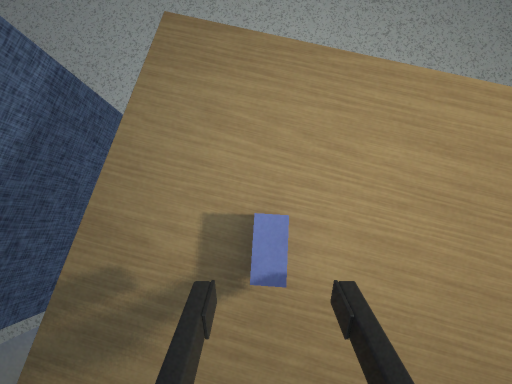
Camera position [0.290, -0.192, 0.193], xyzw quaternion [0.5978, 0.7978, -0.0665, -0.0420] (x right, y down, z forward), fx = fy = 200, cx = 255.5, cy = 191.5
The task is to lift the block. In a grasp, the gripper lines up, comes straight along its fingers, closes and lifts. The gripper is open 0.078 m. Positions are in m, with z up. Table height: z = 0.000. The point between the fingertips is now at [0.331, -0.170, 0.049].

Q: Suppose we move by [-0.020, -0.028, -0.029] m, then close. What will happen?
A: It's held firmly, and lifts cleanly.

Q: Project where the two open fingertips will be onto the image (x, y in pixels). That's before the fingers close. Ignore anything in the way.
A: [199, 245] and [292, 245]
